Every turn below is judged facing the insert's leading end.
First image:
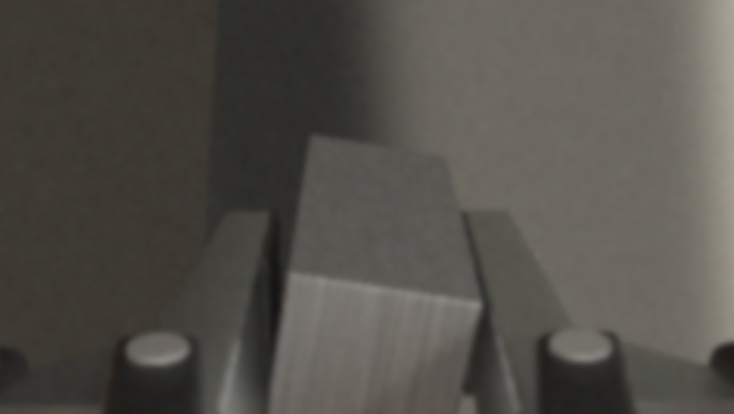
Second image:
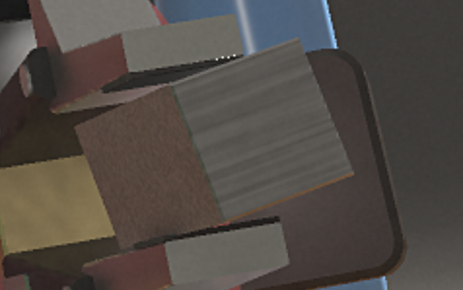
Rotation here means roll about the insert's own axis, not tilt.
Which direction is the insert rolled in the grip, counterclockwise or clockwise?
counterclockwise
